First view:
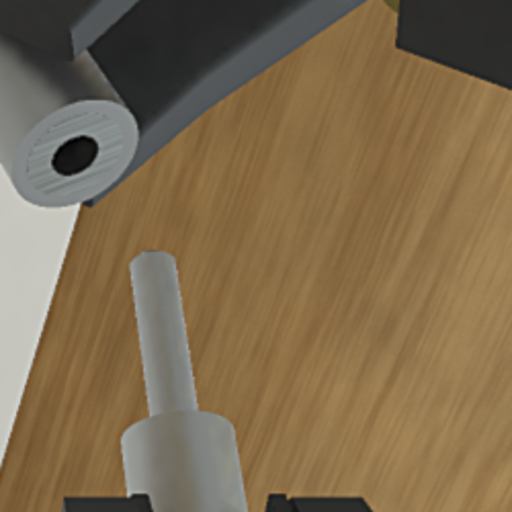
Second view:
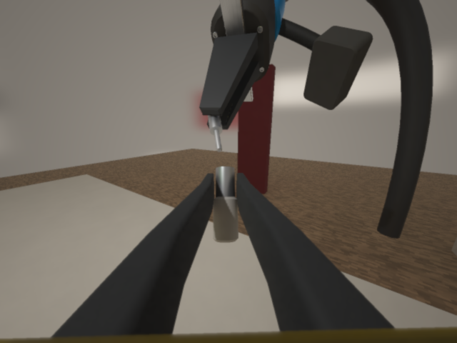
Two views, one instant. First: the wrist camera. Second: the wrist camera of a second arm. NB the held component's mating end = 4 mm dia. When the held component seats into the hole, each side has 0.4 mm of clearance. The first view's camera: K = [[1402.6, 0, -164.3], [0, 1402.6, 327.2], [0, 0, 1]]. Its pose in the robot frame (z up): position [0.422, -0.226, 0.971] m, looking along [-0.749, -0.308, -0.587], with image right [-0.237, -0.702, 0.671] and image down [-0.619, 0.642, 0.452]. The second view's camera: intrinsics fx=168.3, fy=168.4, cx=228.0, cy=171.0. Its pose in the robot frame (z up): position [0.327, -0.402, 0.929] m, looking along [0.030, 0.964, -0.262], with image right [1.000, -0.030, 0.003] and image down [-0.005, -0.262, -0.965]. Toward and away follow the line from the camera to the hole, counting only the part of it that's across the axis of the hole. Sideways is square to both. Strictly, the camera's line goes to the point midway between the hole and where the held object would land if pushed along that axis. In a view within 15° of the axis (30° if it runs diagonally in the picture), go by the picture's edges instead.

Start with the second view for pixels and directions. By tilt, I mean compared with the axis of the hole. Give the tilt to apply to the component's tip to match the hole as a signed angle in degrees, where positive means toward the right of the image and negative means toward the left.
-8°
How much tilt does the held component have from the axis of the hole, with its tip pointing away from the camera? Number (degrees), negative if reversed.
-19
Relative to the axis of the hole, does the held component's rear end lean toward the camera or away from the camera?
away
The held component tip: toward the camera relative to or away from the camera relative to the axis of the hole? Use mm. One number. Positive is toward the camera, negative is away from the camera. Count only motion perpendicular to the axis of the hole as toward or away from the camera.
+2
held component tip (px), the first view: (151, 258)
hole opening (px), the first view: (75, 155)
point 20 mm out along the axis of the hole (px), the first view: (167, 301)
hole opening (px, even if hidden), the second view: (225, 168)
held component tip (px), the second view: (219, 150)
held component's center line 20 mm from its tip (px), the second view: (215, 128)
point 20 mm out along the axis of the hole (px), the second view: (224, 140)
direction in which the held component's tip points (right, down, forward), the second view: [0.15, 0.85, -0.50]
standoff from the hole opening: 12 mm
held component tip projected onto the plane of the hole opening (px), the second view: (219, 167)
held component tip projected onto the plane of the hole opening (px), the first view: (98, 176)
